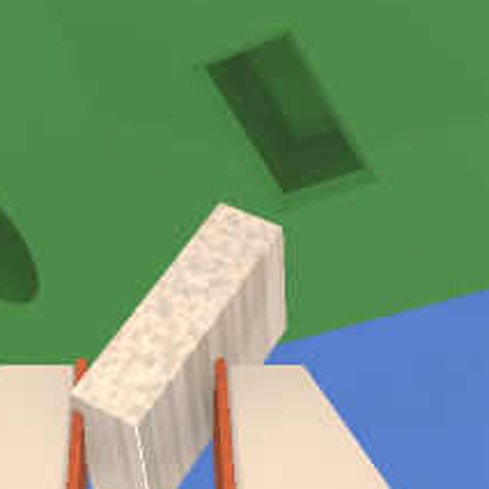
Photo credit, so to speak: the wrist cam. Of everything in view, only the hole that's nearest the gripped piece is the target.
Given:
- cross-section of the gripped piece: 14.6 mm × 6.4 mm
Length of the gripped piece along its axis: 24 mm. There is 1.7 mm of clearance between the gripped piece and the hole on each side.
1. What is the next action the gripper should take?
Swing the gripped piece's tail end 17° right and 14° toward the camera, pivoting on its tip. Roll it 30° counterclockwise, as seen from its tail end. Shift the gripped piece 1 mm left and 2 mm toward the camera. Then guide it straight in.
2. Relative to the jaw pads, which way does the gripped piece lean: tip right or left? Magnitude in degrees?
Right, 33°
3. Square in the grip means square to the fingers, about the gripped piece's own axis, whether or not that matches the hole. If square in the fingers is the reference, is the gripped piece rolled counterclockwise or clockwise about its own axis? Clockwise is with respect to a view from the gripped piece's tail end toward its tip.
Counterclockwise
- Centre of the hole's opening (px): (282, 124)
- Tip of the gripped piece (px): (254, 267)
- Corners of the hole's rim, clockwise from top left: (201, 73), (283, 41), (362, 175), (282, 201)
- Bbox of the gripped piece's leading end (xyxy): [220, 202, 286, 328]
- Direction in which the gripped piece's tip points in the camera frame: [0.54, -0.62, 0.57]
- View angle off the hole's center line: 35°
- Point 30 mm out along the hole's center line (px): (226, 316)
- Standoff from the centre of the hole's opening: 21 mm
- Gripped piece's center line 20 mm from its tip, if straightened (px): (209, 425)
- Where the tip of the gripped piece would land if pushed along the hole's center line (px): (290, 140)
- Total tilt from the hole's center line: 22°
